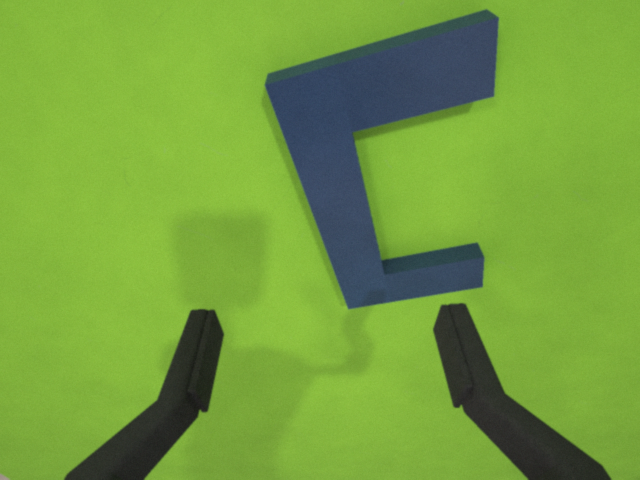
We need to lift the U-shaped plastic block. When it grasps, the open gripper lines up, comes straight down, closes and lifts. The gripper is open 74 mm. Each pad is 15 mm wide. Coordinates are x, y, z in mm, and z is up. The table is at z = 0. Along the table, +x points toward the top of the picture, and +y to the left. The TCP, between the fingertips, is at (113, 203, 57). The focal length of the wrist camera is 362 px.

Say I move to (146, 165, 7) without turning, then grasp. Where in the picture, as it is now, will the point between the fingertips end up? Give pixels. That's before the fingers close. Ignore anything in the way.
(425, 156)

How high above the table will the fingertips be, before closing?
7 mm

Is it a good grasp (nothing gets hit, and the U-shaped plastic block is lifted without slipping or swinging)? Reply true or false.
false

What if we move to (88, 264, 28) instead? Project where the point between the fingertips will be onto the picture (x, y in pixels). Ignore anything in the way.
(188, 295)

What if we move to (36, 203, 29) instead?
(324, 356)

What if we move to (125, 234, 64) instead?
(225, 317)

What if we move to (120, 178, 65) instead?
(407, 328)

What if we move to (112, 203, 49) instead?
(327, 302)

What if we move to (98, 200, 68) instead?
(337, 370)
